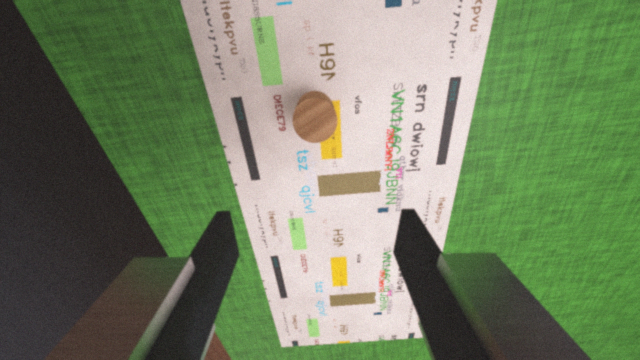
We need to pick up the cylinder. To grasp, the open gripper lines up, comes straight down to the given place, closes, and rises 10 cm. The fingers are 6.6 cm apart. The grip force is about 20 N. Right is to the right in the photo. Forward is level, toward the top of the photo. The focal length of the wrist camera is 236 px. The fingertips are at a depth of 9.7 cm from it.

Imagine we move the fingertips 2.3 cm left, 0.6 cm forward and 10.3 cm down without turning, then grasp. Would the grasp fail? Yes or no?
Yes

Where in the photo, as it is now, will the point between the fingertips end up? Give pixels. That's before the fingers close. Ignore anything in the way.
(286, 138)

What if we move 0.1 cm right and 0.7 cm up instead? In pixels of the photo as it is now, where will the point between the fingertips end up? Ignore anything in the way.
(318, 244)

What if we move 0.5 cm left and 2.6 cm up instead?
(301, 289)

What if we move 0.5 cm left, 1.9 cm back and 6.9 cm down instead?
(309, 187)
